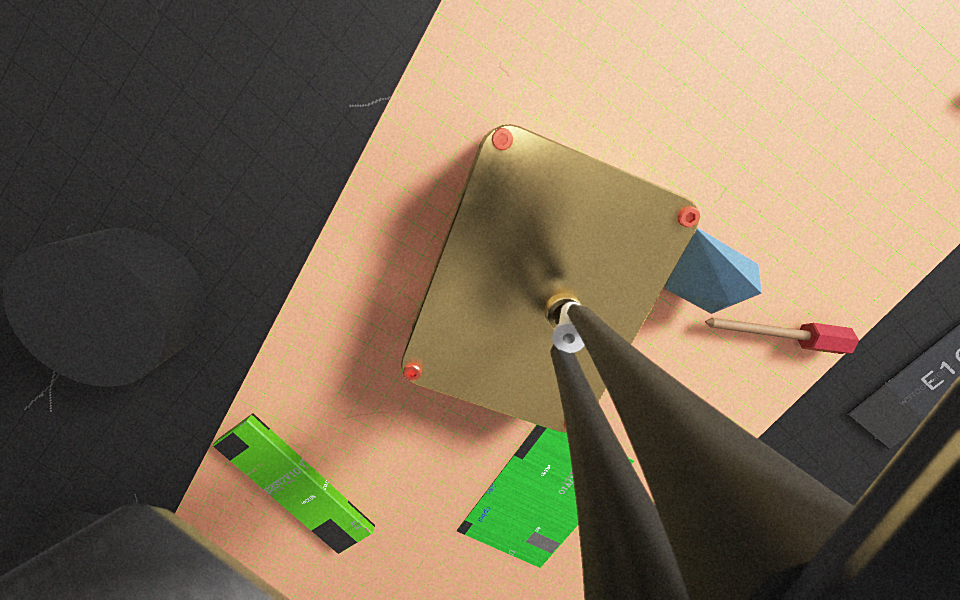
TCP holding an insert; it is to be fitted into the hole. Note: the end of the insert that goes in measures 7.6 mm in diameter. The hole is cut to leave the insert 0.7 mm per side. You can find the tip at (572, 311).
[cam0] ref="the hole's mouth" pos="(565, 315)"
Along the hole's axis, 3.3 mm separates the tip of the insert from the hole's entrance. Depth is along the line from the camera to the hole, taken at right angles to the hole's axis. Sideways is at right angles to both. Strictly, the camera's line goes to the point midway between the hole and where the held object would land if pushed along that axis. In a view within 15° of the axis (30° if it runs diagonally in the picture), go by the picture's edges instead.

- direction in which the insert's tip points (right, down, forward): [0.25, -0.44, 0.86]
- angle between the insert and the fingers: 16°
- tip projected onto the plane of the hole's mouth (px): (570, 308)
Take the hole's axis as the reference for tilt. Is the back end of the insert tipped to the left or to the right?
left
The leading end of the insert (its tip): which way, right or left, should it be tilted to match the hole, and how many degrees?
Left, 16°
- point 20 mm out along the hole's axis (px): (578, 339)
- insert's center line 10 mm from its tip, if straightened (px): (578, 323)
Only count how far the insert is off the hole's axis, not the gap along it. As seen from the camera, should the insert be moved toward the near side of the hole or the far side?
far
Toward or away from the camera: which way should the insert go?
Away from the camera
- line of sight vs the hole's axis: 25°
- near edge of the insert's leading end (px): (567, 302)
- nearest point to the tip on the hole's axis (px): (567, 319)
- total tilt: 16°
